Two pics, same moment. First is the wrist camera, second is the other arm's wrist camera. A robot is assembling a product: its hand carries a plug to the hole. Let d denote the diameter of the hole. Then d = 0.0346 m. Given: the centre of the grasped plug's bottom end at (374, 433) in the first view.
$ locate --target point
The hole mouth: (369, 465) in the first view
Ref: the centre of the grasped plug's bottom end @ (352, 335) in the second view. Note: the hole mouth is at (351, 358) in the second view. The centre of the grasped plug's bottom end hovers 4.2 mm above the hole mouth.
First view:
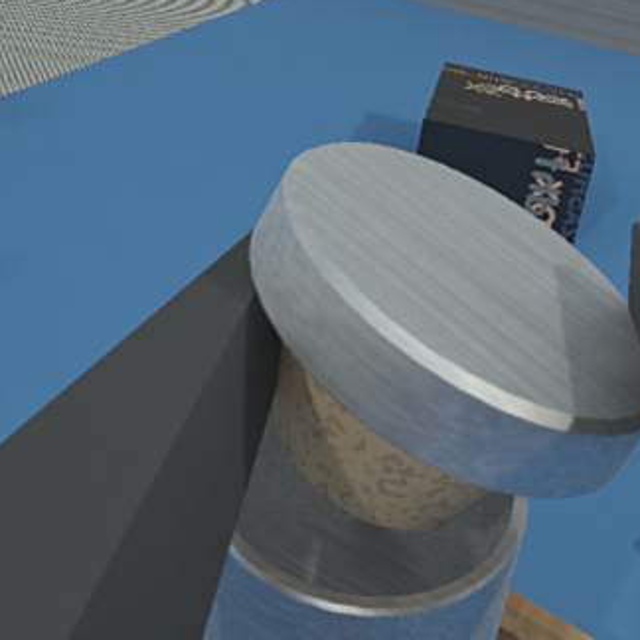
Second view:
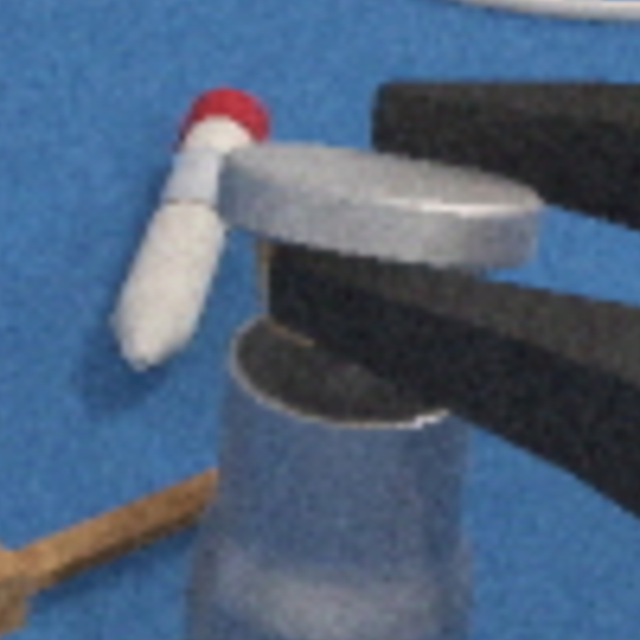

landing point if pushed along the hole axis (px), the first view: (368, 463)
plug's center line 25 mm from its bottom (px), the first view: (482, 261)
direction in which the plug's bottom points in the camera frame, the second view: [-0.11, 0.96, 0.24]
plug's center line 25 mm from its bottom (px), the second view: (380, 174)
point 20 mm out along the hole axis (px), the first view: (400, 316)
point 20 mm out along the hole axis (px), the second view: (364, 243)
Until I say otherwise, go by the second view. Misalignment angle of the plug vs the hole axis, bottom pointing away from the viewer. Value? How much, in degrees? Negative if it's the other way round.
-17.9
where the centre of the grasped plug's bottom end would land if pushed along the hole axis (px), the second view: (349, 358)
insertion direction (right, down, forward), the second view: [0.04, 0.86, 0.51]
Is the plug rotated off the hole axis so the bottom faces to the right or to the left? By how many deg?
left, 3.8°
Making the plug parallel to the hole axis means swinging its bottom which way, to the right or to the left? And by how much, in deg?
right, 3.8°
